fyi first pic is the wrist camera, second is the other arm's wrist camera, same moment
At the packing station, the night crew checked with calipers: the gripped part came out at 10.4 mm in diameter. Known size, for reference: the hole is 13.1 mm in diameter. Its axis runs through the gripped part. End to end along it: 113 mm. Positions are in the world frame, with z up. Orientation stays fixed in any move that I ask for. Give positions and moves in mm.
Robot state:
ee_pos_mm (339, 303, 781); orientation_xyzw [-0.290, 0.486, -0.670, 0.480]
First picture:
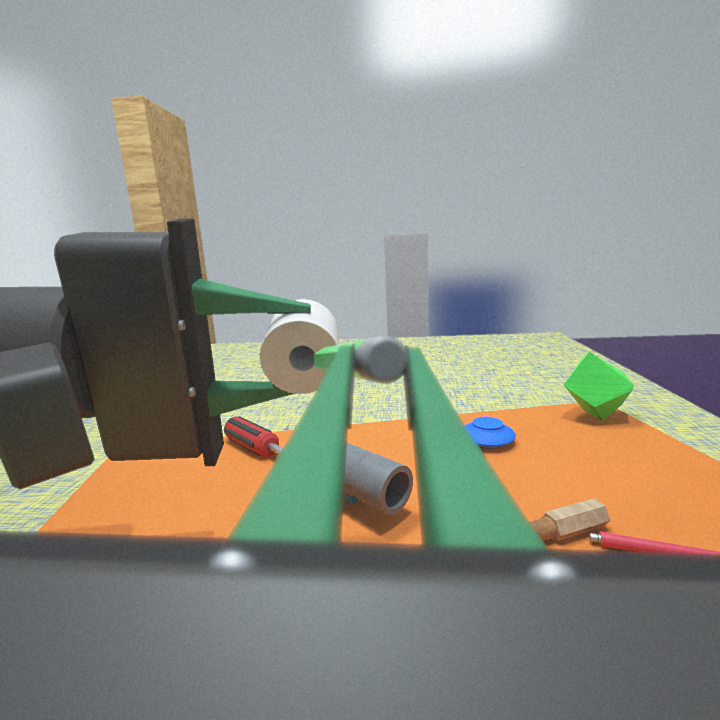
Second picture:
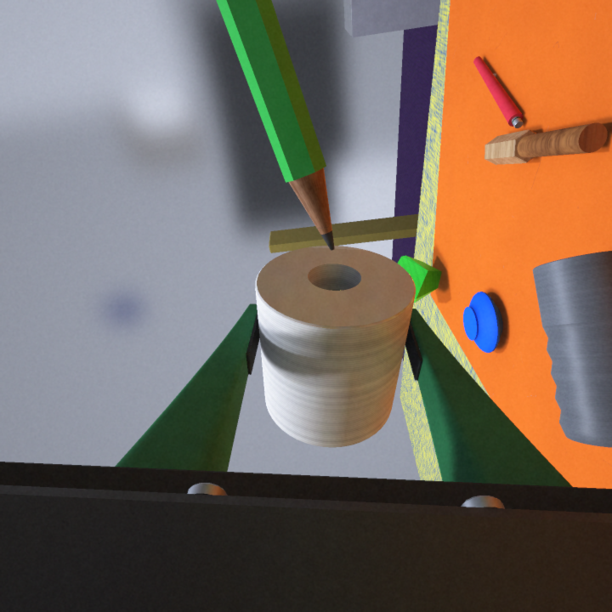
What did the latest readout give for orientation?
[-0.290, 0.486, -0.670, 0.480]
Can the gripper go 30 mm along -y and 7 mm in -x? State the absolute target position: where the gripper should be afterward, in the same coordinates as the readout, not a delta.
(332, 273, 781)
